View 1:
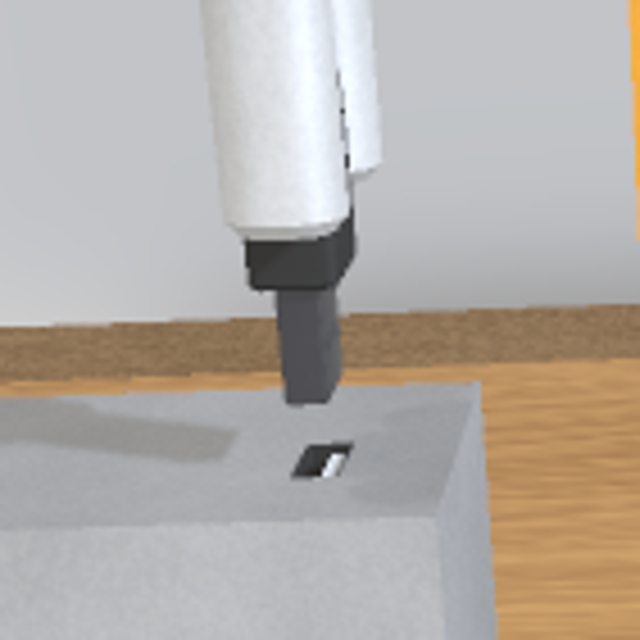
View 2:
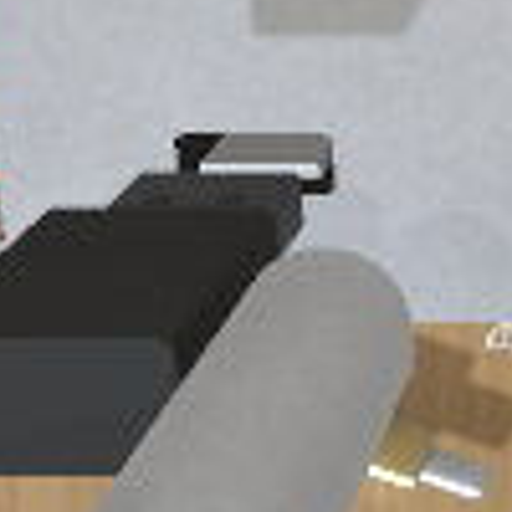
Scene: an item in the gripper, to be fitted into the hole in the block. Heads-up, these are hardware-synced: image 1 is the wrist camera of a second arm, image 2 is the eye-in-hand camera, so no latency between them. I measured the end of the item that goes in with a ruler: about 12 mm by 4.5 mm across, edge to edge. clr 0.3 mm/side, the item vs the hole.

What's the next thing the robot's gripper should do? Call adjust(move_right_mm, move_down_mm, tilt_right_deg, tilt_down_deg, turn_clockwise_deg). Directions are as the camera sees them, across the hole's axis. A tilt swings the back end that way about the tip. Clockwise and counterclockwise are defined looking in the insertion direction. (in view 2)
adjust(0.2, 0.1, 0, 0, 0)
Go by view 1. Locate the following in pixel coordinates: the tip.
(315, 390)
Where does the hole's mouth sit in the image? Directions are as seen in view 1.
(322, 460)
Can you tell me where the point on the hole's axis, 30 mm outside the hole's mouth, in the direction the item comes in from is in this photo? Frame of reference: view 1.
(295, 168)
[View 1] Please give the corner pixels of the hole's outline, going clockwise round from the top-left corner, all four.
(307, 444), (354, 442), (338, 476), (289, 478)
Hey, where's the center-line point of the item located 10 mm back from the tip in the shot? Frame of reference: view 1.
(306, 293)
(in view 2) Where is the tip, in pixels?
(223, 198)
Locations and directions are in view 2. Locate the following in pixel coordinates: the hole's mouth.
(255, 163)
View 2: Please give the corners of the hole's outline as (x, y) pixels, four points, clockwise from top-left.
(173, 134), (331, 134), (336, 193), (180, 193)
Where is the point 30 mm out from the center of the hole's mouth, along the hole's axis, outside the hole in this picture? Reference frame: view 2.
(110, 336)
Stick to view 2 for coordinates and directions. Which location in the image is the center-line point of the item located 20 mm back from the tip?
(122, 317)
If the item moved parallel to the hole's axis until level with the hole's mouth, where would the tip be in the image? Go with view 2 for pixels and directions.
(253, 162)
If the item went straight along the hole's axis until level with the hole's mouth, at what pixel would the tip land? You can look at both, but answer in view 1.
(321, 460)
